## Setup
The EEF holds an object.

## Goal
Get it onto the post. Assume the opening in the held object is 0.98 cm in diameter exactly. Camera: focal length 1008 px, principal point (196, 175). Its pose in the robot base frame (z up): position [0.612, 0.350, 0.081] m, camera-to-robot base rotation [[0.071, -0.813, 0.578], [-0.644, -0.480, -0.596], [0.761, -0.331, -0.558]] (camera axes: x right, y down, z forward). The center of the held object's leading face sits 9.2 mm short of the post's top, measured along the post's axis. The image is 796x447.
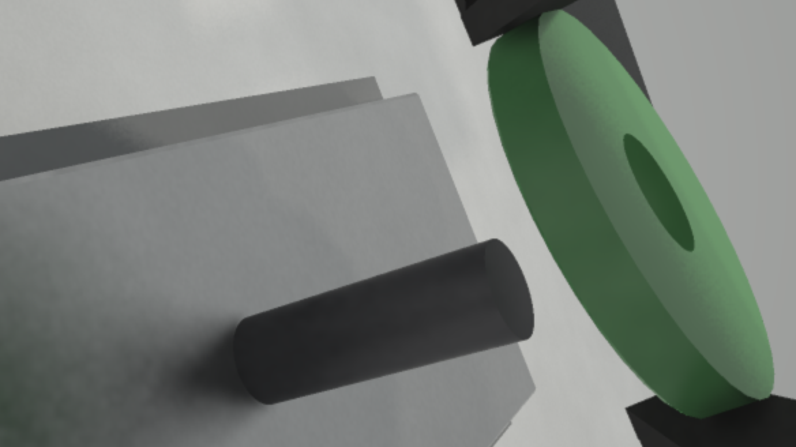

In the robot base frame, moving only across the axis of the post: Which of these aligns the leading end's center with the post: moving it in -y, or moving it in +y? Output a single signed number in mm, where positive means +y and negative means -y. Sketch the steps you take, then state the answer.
Move down in the image ≈ 3.2 mm, along [-0.85, -0.53, 0.00]
Move away from the camera ≈ 0.6 mm, along [0.53, -0.85, 0.00]
y: 3.2 × -0.53 + 0.6 × -0.85 = -2.2 mm
=> -2.2
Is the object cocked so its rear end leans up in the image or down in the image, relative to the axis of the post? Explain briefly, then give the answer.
Leading end at (604, 216)
10 mm back along its center line: (735, 156)
If it were straight, that would be at (743, 173)
The difference has a component of 18.7 px up in the image
At about 14.24 px/mm, that's 18.7 / 14.24 = 1.3 mm
Its rear end leans asin(1.3 / 10) = 7° that way, so its leading end points down in the image
=> up
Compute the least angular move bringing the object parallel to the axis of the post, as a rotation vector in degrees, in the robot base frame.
[5, -6, 0]
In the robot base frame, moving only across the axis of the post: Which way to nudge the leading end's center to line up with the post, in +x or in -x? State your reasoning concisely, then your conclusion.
Move down in the image ≈ 3.2 mm, along [-0.85, -0.53, 0.00]
Move away from the camera ≈ 0.6 mm, along [0.53, -0.85, 0.00]
x: 3.2 × -0.85 + 0.6 × 0.53 = -2.4 mm
=> -x
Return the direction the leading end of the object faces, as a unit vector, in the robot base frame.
[-0.10, -0.08, -0.99]
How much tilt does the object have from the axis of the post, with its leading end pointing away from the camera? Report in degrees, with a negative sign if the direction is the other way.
1
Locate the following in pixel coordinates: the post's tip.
(510, 288)
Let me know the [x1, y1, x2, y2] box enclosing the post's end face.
[484, 238, 534, 339]
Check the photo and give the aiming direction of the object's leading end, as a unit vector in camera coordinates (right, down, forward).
[-0.71, 0.45, 0.54]
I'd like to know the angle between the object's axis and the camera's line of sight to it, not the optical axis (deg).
75°
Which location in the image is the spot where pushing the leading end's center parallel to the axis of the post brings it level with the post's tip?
(494, 251)
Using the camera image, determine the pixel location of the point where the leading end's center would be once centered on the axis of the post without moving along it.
(622, 256)
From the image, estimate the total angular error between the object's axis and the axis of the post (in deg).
8°
